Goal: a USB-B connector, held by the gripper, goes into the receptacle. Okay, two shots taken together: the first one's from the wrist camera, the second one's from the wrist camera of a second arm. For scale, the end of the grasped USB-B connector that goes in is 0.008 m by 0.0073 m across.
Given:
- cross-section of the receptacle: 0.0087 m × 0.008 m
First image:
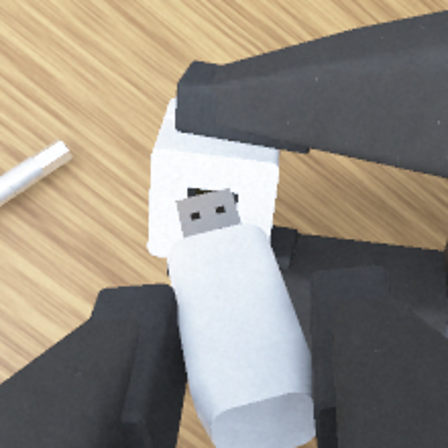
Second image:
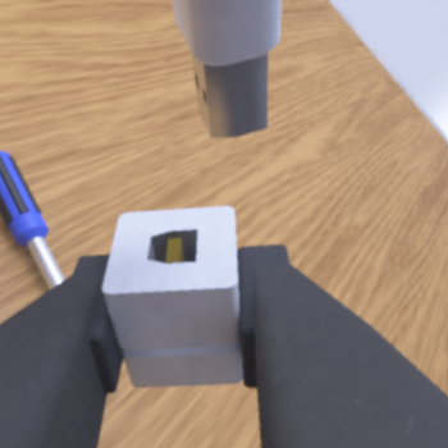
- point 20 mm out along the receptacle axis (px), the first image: (200, 272)
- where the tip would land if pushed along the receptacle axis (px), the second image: (237, 243)
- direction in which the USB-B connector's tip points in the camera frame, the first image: [-0.22, -0.60, 0.77]
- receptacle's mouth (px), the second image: (172, 246)
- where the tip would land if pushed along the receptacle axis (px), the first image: (218, 154)
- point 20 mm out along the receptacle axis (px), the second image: (154, 131)
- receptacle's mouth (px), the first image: (211, 211)
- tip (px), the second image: (231, 119)
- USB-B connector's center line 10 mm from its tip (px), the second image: (226, 48)

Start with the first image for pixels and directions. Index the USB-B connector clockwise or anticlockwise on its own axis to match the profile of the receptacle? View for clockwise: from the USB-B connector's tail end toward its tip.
clockwise

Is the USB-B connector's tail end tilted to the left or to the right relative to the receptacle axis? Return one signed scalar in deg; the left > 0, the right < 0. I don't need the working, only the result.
-12.6

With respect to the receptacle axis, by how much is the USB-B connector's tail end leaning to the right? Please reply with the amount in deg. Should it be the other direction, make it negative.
+12.6
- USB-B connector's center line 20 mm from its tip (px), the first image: (229, 293)

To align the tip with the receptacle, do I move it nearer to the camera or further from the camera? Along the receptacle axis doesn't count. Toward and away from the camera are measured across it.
further
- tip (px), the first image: (208, 215)
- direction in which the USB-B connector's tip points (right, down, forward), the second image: [0.10, 0.56, 0.83]
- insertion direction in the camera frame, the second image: [0.09, 0.72, 0.68]

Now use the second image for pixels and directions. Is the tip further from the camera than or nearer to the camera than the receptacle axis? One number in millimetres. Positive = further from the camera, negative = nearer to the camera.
-1.3

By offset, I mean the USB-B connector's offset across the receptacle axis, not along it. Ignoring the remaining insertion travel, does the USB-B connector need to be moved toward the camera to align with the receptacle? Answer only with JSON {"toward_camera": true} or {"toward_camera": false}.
{"toward_camera": false}

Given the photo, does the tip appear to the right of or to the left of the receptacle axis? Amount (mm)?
right, 10.6 mm

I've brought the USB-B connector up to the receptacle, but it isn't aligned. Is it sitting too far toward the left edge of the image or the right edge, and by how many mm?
The right edge, 10.6 mm
